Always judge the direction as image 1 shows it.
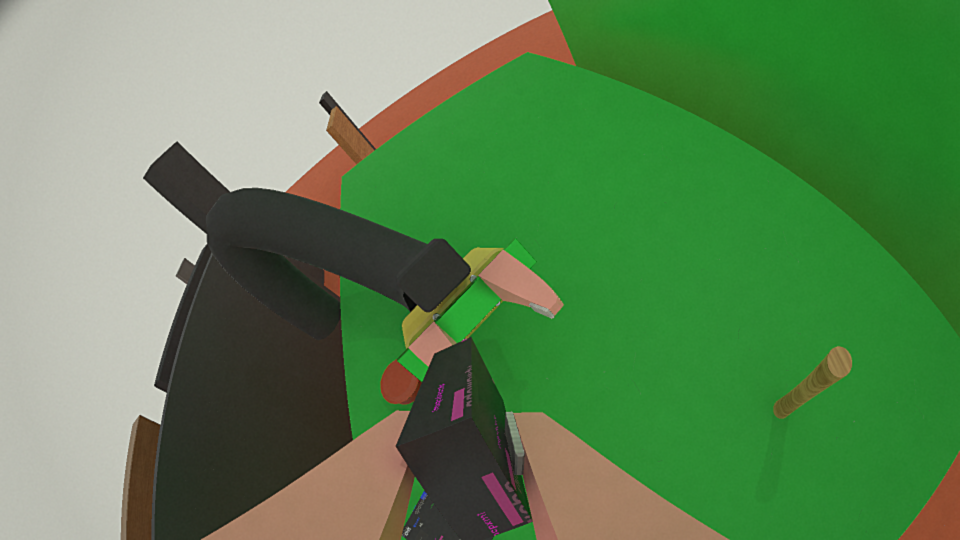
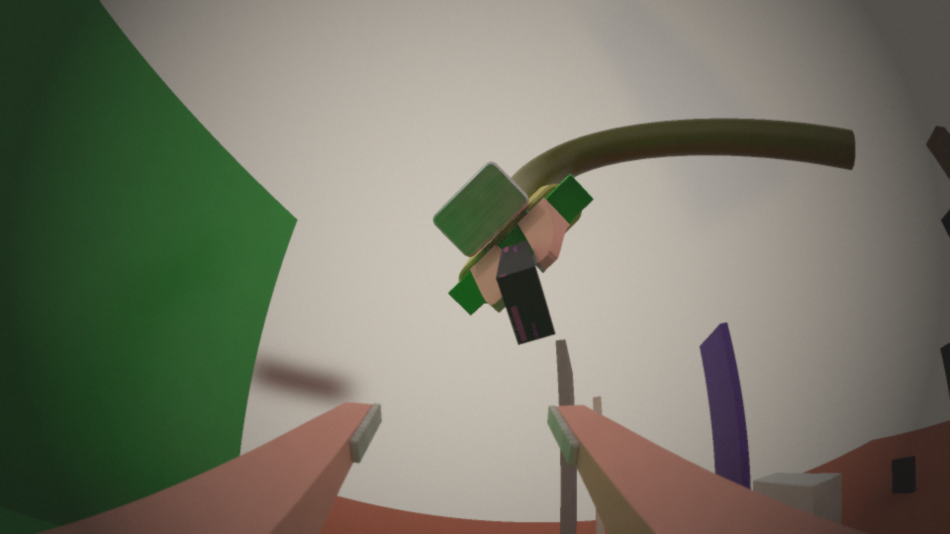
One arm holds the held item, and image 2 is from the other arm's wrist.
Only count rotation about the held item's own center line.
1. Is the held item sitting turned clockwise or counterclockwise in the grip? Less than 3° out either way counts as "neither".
Counterclockwise
